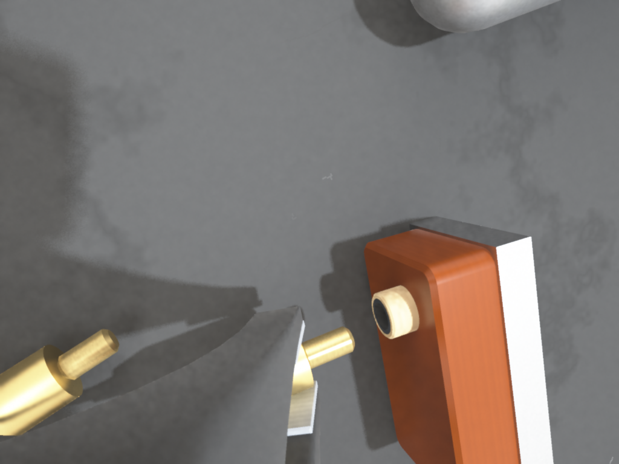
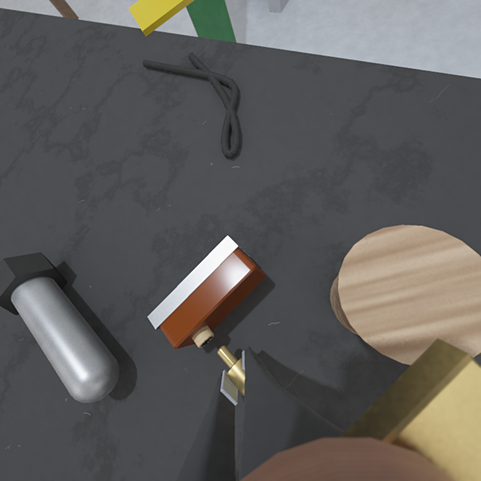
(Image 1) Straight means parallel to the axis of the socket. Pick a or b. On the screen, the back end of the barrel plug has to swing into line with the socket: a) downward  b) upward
b

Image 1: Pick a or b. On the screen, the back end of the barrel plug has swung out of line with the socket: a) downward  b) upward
a

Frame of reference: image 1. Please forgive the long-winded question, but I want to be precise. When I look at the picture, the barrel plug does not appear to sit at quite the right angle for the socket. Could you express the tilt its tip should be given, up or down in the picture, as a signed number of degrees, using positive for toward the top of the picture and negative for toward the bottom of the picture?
-4°

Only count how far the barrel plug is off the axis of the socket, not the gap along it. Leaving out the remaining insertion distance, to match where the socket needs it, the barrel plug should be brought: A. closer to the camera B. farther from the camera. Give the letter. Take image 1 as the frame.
A

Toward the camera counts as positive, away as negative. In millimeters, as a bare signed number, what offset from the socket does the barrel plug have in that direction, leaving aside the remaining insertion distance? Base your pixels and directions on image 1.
-2.5

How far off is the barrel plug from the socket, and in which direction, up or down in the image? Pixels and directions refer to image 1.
2.1 mm down

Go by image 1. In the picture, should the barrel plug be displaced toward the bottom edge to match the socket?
No

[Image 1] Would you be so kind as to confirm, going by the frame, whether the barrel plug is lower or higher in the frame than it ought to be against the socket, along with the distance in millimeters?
Lower, 2.1 mm
